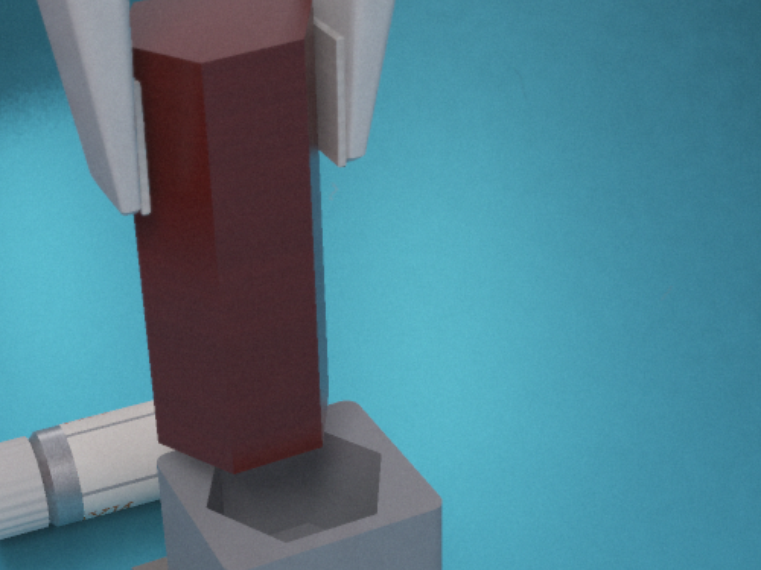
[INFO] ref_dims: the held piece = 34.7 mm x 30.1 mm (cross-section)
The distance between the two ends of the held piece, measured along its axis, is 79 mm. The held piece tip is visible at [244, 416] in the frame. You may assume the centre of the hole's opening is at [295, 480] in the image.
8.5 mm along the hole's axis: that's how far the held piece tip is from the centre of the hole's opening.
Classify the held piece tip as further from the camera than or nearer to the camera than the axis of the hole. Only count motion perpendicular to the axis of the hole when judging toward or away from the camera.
Further
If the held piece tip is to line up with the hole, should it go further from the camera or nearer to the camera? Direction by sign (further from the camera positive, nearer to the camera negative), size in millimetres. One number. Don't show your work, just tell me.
-9
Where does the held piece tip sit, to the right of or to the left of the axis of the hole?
Left
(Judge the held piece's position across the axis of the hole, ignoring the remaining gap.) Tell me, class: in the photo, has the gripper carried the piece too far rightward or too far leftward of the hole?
It has carried it too far leftward.
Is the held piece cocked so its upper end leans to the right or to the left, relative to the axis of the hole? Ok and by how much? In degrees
0°
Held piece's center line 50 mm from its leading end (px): [227, 178]
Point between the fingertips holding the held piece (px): [228, 172]
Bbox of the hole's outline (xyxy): [207, 426, 380, 539]
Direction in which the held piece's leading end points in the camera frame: [0.09, 0.86, 0.51]
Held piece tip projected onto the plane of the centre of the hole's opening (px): [247, 453]
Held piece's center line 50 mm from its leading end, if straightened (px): [227, 178]
